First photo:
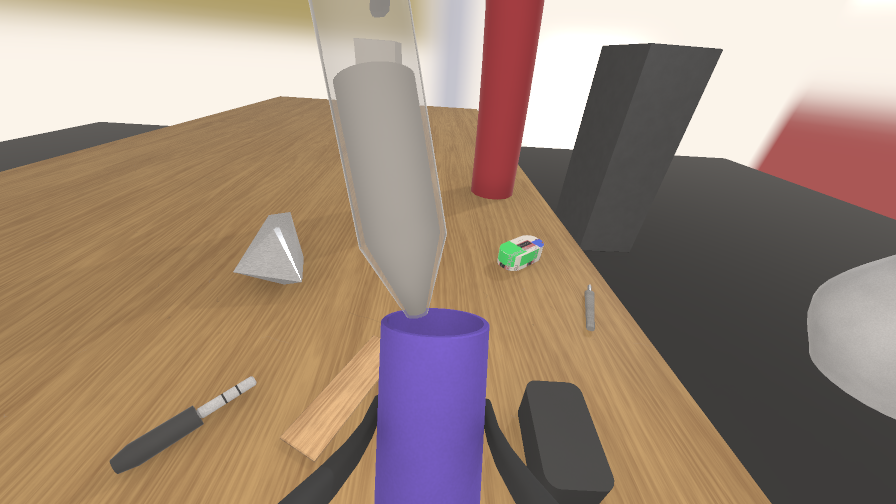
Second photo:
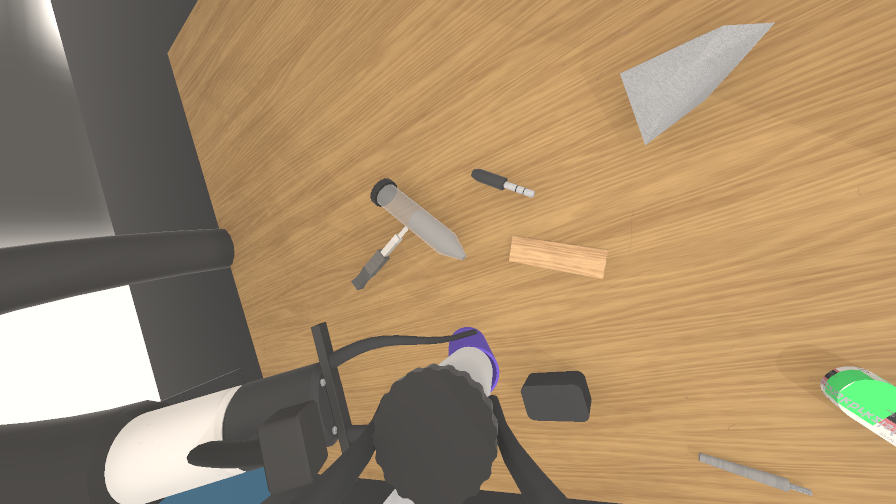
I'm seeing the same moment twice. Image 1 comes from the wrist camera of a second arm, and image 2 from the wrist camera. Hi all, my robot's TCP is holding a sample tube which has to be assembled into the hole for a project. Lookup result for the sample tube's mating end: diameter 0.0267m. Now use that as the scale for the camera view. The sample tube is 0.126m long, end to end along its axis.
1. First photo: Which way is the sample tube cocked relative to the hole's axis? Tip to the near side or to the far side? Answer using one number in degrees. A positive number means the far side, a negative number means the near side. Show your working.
If it were straight, the sample tube would be seen about 76° from end-on
It's seen about 71° from end-on
Its tail end leans 76 - 71 = 5° to the near side, so its tip points to the far side
Answer: 5
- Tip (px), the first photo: [417, 314]
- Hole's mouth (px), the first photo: [435, 320]
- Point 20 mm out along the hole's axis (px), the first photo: [438, 256]
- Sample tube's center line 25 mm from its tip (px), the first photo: [403, 236]
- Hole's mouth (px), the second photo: [473, 372]
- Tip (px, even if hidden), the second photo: [472, 364]
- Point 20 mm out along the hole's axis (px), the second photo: [476, 384]
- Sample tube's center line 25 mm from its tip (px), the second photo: [469, 370]
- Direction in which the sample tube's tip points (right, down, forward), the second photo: [0.16, 0.21, 0.96]
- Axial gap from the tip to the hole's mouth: 1.3 mm
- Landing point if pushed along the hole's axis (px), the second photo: [472, 363]
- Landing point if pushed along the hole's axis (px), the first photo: [417, 318]
